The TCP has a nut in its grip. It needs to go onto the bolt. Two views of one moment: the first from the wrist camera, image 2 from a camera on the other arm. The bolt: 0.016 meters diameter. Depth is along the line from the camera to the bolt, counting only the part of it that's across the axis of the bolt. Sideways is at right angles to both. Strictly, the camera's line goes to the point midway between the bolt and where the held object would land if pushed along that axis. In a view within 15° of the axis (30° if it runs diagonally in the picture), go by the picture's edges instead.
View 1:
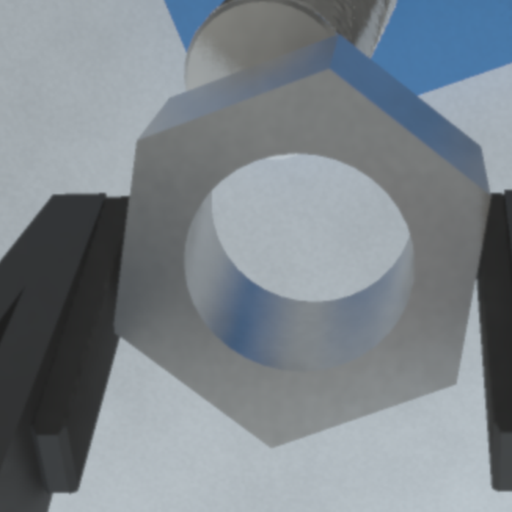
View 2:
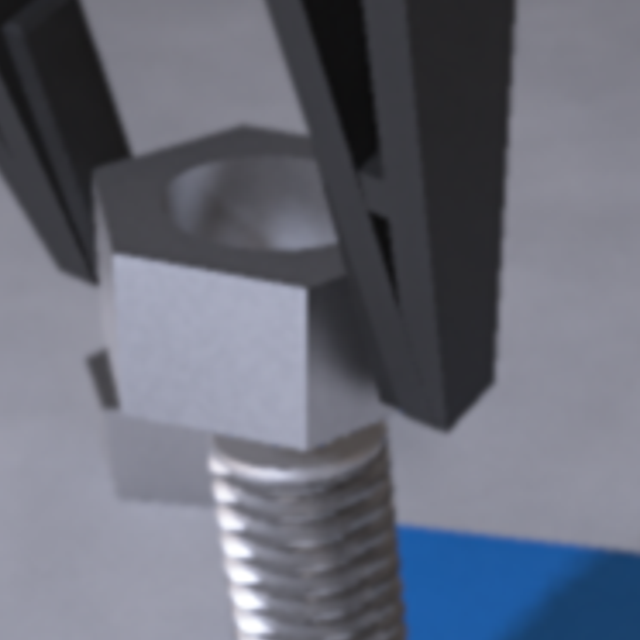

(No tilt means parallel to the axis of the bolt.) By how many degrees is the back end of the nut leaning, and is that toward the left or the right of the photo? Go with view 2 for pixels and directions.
5°, toward the right.

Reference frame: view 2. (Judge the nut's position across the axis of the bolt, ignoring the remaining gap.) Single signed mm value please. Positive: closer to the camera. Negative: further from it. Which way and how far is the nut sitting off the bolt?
9.5

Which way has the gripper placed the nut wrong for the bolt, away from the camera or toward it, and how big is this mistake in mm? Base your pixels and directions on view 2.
Toward the camera, 9.5 mm.

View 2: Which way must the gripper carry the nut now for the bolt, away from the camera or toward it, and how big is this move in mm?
Away from the camera, 9.5 mm.

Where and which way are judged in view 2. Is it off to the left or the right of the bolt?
left

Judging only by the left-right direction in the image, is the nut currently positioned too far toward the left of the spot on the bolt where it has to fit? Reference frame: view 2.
Yes

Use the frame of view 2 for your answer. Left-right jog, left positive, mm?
-1.2 mm
